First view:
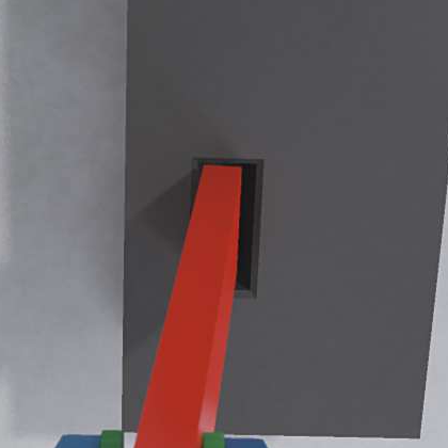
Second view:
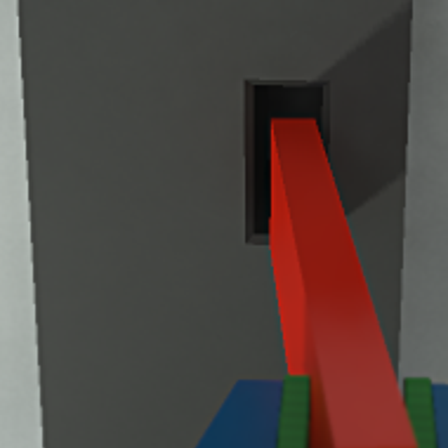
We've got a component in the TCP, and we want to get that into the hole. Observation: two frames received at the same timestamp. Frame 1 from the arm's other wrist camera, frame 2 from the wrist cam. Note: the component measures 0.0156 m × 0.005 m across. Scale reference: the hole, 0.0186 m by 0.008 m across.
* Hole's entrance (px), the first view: (224, 229)
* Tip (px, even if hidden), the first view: (221, 218)
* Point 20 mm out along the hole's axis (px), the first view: (232, 282)
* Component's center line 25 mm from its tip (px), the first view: (206, 296)
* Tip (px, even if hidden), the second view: (291, 182)
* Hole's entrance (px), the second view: (286, 164)
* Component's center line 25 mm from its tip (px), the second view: (307, 255)
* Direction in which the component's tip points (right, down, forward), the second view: [-0.12, -0.28, 0.95]
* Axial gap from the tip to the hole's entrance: 0.8 mm
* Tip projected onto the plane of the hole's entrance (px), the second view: (292, 180)
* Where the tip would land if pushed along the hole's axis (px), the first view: (220, 216)
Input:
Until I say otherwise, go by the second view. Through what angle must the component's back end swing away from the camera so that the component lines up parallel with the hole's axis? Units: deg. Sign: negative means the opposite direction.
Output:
+5
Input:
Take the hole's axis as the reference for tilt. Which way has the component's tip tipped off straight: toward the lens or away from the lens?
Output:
Away from the lens, by 5°.
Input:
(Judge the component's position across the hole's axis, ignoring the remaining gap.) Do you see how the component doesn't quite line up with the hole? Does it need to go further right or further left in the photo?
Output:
It needs to go further left.
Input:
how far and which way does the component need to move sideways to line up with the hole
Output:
0.9 mm left
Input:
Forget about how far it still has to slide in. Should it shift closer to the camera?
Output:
Yes
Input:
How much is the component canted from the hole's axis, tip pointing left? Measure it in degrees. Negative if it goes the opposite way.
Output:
+6
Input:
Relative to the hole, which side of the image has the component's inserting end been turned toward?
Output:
Left
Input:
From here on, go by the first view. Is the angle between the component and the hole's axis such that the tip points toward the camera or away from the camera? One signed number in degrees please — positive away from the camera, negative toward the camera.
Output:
-3
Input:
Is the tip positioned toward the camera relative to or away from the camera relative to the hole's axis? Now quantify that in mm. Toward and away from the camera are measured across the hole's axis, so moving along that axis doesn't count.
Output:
Toward, 2.0 mm
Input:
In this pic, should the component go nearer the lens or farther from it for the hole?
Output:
Farther
